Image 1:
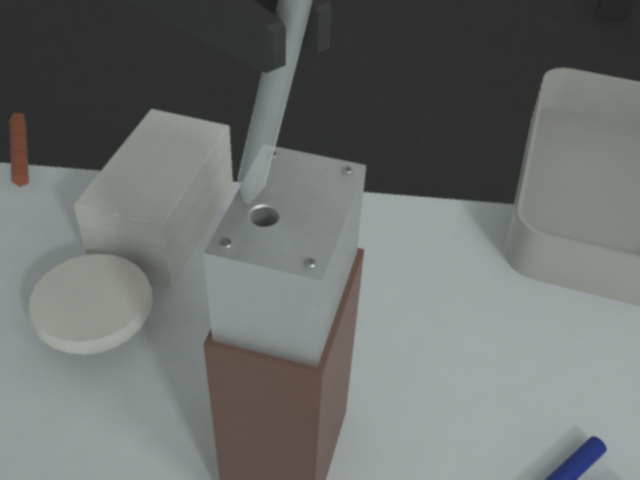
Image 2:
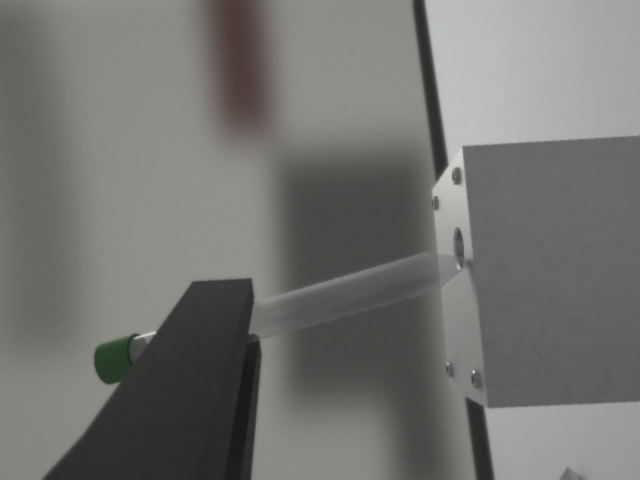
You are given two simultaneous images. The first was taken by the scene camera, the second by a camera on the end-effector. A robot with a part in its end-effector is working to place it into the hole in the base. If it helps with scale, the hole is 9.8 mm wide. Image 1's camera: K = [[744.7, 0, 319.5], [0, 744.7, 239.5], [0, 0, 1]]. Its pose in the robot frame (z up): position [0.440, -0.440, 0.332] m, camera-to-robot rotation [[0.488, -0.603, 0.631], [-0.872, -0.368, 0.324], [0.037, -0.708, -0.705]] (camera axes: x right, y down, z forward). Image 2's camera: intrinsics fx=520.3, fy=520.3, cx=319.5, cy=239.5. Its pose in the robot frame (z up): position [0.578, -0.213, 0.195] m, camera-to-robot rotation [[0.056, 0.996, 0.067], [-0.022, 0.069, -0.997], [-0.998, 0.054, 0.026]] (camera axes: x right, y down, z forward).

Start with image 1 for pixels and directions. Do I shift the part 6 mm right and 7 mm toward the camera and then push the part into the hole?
No. Swing the part's tail end 13 degrees left and 8 degrees toward the camera, pivoting on its tip. Then make that move, and push it straight in.
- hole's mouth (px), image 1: [264, 215]
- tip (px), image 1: [246, 201]
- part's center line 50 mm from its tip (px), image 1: [280, 64]
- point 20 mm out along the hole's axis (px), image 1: [263, 168]
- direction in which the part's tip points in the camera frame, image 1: [-0.25, 0.79, 0.56]
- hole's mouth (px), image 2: [458, 248]
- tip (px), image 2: [465, 261]
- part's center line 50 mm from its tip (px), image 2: [264, 318]
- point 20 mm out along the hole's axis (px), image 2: [377, 253]
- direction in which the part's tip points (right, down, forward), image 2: [0.95, -0.29, -0.15]
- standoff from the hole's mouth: 0 mm
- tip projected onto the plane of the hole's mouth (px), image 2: [467, 261]
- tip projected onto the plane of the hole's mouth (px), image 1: [246, 202]

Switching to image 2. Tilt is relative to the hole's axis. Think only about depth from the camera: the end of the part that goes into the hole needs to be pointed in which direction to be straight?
Away from the camera

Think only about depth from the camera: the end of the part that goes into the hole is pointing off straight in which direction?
Toward the camera
